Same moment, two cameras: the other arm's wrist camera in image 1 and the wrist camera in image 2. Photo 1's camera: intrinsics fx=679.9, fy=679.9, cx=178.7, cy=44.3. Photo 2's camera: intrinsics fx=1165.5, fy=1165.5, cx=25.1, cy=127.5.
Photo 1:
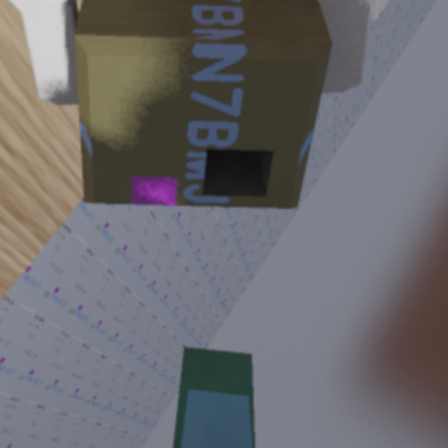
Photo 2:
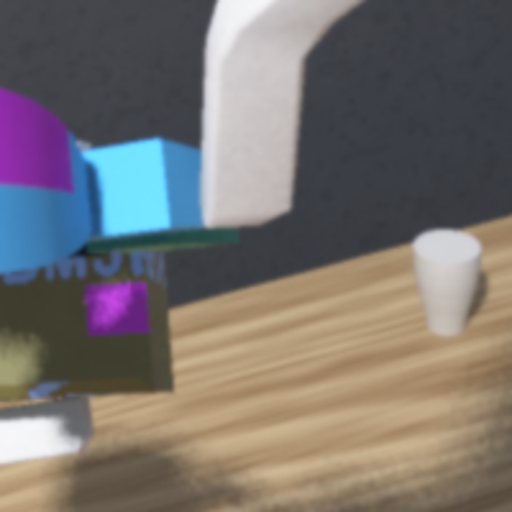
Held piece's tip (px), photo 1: [215, 377]
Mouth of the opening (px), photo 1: [237, 173]
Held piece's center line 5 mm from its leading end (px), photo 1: [214, 404]
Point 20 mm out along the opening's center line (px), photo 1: [248, 290]
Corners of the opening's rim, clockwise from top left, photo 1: [206, 148], [274, 150], [266, 197], [202, 195]
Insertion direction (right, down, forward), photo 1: [0.00, -0.58, 0.82]
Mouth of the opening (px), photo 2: [72, 222]
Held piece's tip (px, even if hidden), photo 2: [198, 206]
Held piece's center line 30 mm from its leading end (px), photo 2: [61, 201]
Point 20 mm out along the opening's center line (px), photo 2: [39, 198]
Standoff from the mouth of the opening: 20.6 mm
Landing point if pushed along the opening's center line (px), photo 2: [214, 230]
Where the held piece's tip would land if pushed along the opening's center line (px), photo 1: [209, 255]
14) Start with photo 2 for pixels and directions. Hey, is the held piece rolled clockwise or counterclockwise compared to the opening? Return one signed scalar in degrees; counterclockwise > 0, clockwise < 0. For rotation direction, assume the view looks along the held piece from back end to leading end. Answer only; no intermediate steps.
0
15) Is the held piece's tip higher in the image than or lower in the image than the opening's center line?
Lower
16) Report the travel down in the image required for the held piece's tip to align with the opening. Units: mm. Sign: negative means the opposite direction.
-1.8
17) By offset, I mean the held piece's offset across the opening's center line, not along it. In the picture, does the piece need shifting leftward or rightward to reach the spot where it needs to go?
It needs shifting leftward.
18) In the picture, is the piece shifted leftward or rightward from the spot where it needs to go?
It's shifted rightward.
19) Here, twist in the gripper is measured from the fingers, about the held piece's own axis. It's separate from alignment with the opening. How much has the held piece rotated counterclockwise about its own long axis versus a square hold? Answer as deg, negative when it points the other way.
3
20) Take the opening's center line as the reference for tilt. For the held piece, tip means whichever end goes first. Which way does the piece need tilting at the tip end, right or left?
Left
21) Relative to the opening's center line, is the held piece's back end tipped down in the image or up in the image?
Down
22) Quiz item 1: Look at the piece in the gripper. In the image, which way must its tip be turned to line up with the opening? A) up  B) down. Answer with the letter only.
B
